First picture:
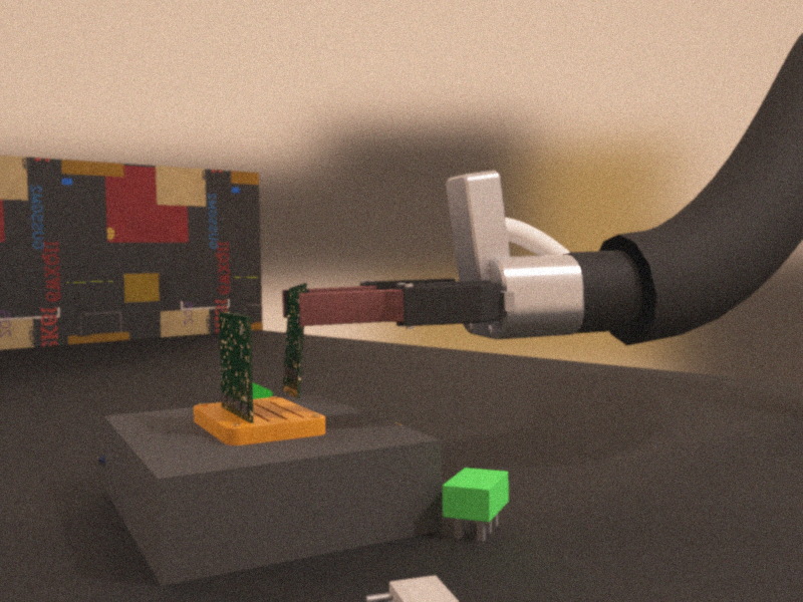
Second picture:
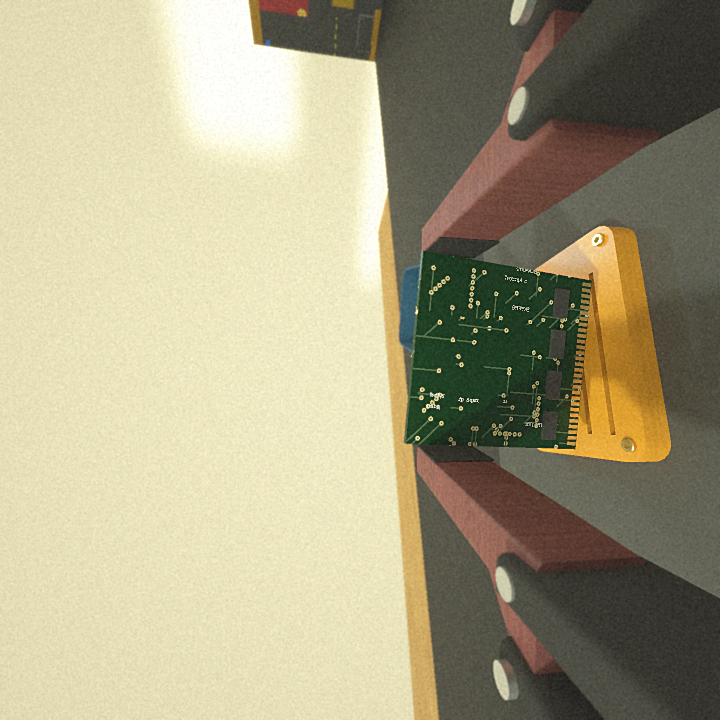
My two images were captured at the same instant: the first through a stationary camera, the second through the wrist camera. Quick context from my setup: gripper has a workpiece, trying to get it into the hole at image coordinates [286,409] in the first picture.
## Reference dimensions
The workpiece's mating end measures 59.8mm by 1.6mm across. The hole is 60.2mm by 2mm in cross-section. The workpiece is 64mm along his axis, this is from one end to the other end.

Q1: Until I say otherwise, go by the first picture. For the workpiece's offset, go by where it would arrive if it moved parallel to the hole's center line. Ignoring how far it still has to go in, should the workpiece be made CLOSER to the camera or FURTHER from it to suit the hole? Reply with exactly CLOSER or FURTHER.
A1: FURTHER
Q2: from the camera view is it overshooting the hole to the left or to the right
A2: to the right
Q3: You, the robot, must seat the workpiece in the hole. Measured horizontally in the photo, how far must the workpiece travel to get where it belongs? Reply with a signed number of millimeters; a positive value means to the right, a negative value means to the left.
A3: -2.9 mm
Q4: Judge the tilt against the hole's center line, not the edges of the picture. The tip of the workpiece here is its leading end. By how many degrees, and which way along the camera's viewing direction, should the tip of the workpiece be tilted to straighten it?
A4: 5° away from the camera
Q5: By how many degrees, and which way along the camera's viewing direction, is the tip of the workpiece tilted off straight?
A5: 5° toward the camera
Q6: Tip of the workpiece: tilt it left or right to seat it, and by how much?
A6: Right by 5°
